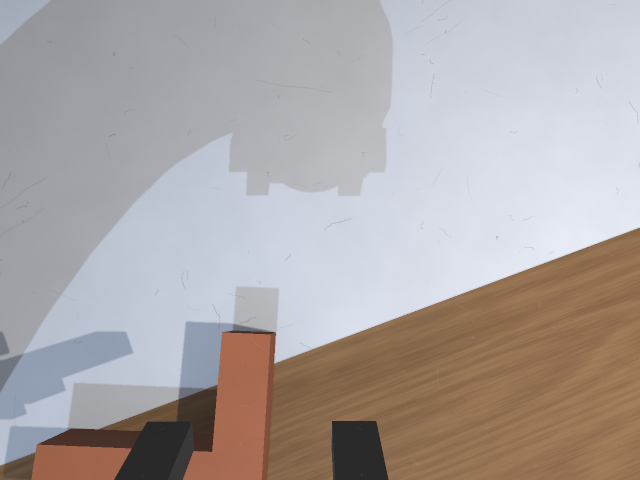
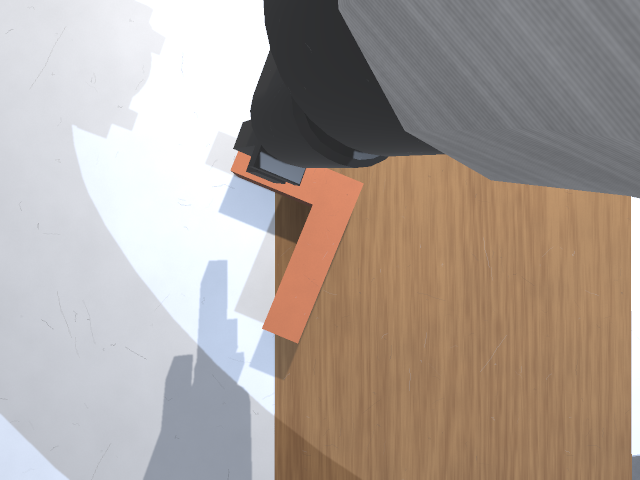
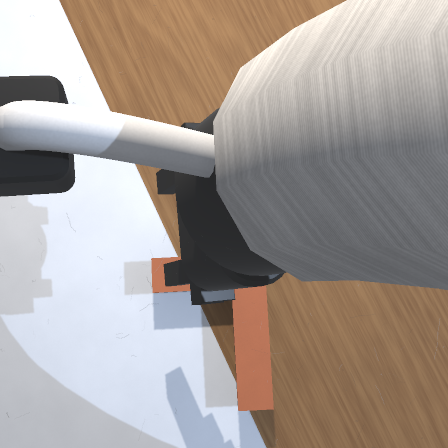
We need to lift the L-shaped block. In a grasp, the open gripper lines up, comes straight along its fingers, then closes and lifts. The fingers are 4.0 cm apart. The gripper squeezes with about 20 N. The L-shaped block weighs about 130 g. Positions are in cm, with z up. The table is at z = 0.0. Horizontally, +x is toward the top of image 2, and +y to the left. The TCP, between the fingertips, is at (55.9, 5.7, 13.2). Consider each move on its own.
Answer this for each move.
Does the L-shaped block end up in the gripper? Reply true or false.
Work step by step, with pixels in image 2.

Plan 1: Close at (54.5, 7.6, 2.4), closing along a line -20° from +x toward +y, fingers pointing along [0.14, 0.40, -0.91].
Open fingertips: (245, 185) and (265, 130)
Their height above the table: 2.4 cm
Way in: clear.
The fingers overlap it by 1.1 cm from their tips.
Width at the pads: 2.6 cm
Once gripped, the pads press on it head-on.
Weight: about 130 g
Center of mass: (302, 227)
The pads can hold that.
Answer: true

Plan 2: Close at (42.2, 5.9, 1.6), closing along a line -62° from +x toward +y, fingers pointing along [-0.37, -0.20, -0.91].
Open fingertips: (255, 350) and (306, 323)
Their height above the table: 1.6 cm
Way in: a finger hits the L-shaped block at (300, 312).
Answer: false

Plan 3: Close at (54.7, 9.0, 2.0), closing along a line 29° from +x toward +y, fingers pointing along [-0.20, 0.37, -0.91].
Open fingertips: (221, 129) and (249, 180)
Their height above the table: 2.0 cm
Way in: a finger hits the L-shaped block at (259, 174).
Answer: false

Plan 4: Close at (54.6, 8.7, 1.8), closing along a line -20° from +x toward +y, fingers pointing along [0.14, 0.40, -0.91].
Open fingertips: (230, 184) and (250, 130)
Their height above the table: 1.8 cm
Way in: clear.
The fingers overlap it by 1.8 cm from their tips.
Width at the pads: 2.5 cm
Once gripped, the pads press on it head-on.
Weight: about 130 g
Center of mass: (302, 227)
The pads can hold that.
Answer: true

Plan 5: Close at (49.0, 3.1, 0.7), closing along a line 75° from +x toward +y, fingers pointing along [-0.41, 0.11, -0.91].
Open fingertips: (294, 230) and (349, 245)
Their height above the table: 0.7 cm
Way in: clear.
The fingers overlap it by 3.0 cm from their tips.
Width at the pads: 2.8 cm
Once gripped, the pads press on it about 5° from head-on.
Weight: about 130 g
Center of mass: (302, 227)
The pads can hold that.
Answer: true

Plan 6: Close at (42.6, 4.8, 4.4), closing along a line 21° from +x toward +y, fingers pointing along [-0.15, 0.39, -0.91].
Open fingertips: (284, 308) and (307, 367)
Their height above the table: 4.4 cm
Way in: clear.
Between the pads: nothing. They close 1.2 cm short of it.
Answer: false
